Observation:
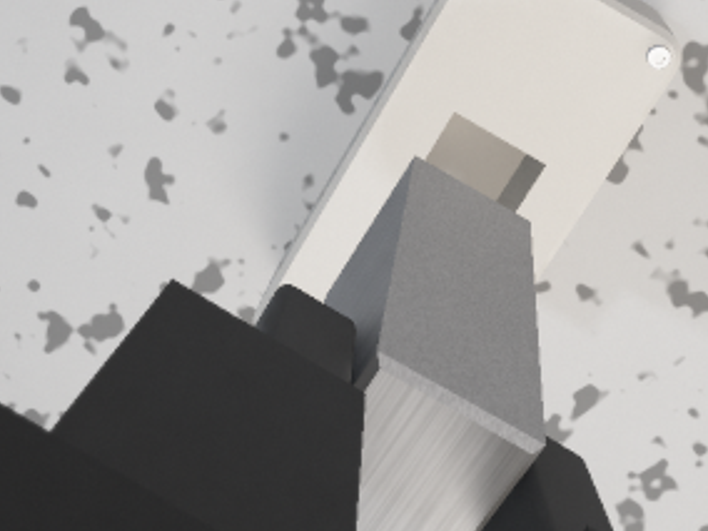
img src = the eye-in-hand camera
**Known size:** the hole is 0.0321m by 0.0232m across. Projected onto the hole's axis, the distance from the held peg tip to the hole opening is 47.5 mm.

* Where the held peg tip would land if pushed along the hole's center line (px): (444,164)
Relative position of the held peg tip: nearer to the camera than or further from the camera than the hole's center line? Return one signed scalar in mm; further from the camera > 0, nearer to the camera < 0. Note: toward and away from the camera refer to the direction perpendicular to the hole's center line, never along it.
-6.9
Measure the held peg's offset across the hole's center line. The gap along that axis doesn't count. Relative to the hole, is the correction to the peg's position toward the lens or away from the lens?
Away from the lens
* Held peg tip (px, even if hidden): (426,255)
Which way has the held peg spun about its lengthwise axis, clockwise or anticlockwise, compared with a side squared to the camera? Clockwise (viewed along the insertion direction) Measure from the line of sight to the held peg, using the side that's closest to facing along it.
Clockwise
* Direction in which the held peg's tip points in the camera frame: [0.10, -0.26, 0.96]
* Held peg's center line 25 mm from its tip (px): (415,334)
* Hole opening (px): (463,197)
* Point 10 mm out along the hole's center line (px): (461,214)
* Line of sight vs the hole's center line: 21.6 degrees
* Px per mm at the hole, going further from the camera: 4.3
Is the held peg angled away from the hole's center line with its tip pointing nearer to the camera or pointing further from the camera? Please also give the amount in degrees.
3.4 degrees nearer
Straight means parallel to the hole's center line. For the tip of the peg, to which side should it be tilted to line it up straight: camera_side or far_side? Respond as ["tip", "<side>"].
["tip", "far_side"]
